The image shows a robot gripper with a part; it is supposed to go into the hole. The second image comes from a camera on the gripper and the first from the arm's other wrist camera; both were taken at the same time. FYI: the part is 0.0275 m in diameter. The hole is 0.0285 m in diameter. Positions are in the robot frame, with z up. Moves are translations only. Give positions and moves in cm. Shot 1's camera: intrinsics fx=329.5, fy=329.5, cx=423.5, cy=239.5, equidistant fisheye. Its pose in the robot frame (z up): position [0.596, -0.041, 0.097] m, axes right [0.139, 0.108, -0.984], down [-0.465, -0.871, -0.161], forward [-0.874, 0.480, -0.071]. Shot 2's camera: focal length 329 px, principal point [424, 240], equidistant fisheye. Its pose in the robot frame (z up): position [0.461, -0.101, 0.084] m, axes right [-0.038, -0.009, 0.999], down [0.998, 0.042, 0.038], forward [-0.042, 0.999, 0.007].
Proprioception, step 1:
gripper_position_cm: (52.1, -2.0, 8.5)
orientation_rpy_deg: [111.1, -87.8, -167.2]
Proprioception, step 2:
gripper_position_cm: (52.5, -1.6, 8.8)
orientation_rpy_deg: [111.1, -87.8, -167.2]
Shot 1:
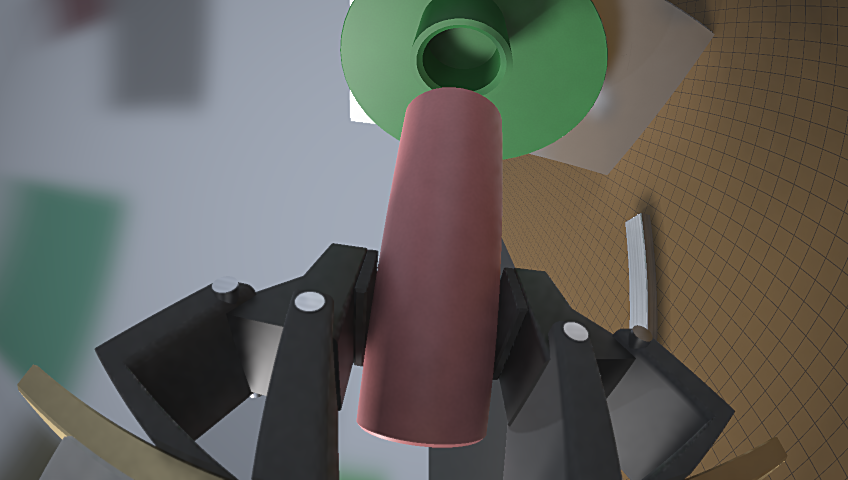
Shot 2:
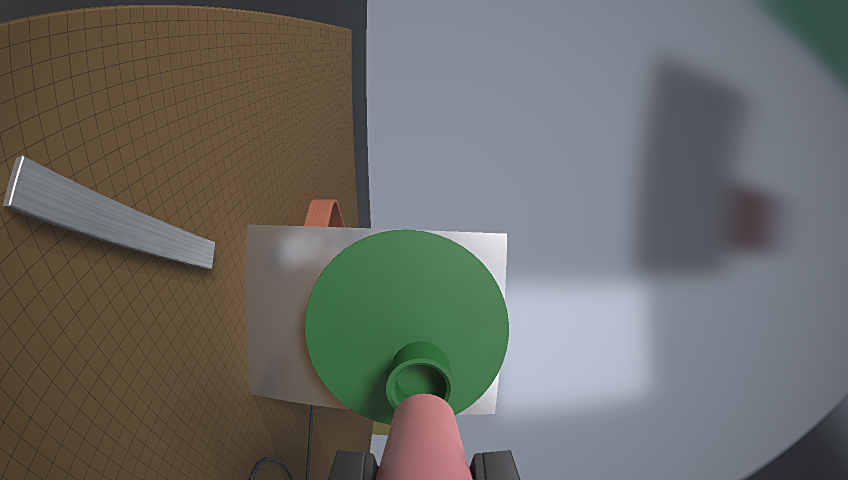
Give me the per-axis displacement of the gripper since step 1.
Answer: (0.4, 0.4, 0.3)
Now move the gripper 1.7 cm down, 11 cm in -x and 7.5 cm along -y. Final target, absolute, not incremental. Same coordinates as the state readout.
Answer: (41.5, -9.1, 7.1)
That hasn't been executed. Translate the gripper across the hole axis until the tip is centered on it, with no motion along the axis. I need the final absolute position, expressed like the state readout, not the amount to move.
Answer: (52.4, -1.6, 8.7)
